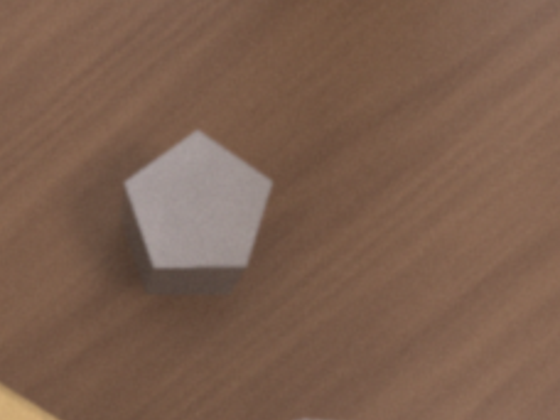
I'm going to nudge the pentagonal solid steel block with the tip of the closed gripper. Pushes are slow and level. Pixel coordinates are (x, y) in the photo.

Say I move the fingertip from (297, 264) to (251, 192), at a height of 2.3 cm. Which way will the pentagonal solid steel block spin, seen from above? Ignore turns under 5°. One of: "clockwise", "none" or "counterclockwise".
counterclockwise
